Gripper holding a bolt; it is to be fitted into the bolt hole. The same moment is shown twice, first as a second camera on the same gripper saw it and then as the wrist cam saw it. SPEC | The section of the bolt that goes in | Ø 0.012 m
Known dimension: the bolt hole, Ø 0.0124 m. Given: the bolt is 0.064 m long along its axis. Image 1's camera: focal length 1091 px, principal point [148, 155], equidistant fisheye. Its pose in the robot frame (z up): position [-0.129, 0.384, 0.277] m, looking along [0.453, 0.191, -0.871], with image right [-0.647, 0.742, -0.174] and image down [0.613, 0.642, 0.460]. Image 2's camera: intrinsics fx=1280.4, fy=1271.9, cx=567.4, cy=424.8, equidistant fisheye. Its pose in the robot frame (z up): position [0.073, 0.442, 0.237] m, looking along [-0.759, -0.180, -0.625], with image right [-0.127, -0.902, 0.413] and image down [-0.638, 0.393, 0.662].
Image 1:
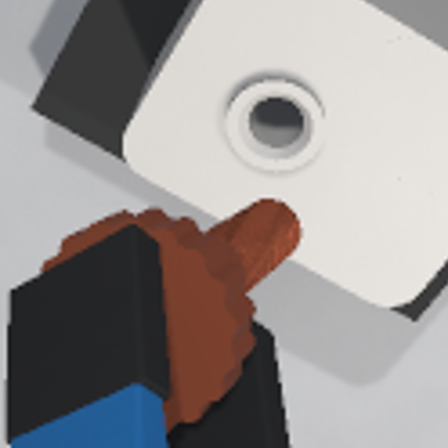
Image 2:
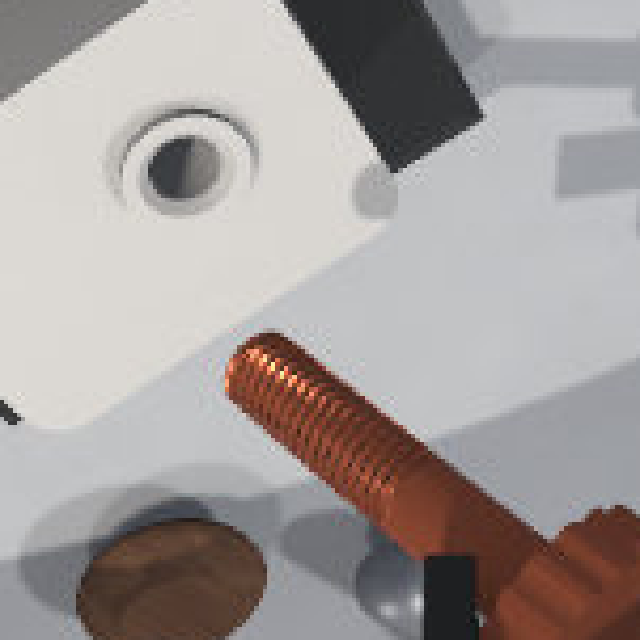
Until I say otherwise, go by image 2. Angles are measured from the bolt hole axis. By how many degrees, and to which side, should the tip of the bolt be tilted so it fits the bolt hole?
22.0° to the right

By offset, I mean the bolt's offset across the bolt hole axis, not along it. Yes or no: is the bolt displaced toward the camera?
No

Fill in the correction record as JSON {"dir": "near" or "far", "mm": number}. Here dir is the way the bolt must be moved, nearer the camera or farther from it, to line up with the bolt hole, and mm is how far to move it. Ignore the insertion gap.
{"dir": "near", "mm": 3}

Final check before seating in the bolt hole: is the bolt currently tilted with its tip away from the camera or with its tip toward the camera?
It is tilted with its tip 4.3° toward the camera.

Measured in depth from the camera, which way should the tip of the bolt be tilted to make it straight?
Away from the camera
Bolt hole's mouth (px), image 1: [275, 126]
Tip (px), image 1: [271, 229]
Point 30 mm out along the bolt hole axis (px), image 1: [264, 194]
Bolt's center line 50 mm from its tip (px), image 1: [170, 301]
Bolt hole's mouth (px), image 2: [187, 174]
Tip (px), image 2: [256, 366]
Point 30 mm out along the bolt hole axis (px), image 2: [227, 282]
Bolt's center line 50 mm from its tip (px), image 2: [517, 578]
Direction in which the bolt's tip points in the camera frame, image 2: [-0.73, -0.52, 0.45]
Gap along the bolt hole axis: 46 mm
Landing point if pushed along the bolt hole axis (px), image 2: [189, 189]
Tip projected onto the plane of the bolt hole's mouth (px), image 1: [286, 120]

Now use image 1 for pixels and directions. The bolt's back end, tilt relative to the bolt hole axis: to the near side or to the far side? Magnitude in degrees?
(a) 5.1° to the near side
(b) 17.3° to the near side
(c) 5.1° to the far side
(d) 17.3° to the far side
b

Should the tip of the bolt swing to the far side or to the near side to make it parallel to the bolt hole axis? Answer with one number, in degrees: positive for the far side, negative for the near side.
-17.3
